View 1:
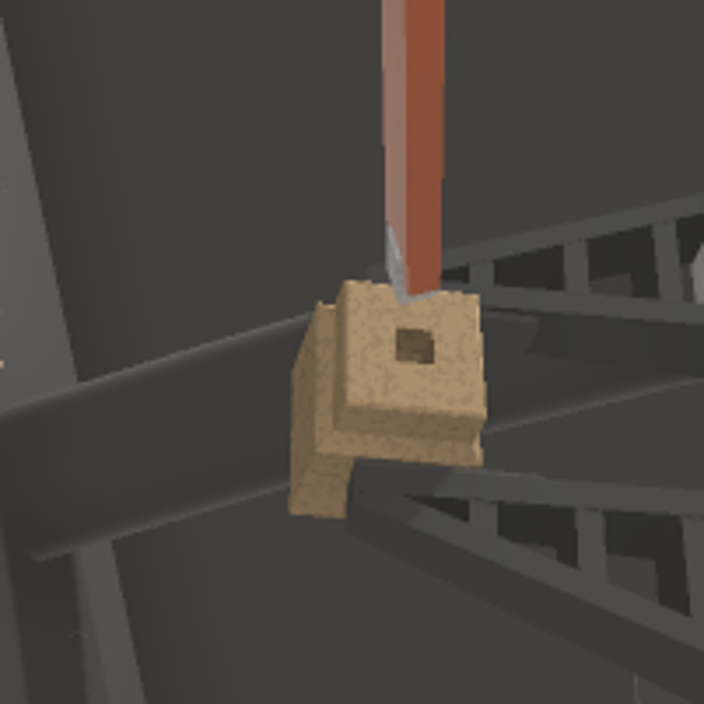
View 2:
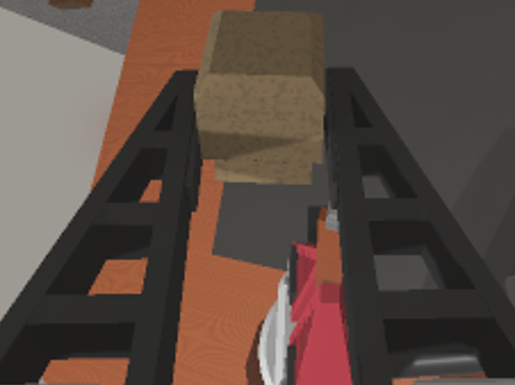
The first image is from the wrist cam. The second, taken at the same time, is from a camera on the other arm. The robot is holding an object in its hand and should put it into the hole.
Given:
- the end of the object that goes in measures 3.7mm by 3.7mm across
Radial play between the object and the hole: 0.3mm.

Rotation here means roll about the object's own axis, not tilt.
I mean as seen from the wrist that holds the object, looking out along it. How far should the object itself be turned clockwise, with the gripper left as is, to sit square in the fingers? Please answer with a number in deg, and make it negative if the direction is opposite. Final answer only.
14
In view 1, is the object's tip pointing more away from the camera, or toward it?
away
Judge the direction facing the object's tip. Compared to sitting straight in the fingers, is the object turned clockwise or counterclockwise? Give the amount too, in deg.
clockwise, 14°
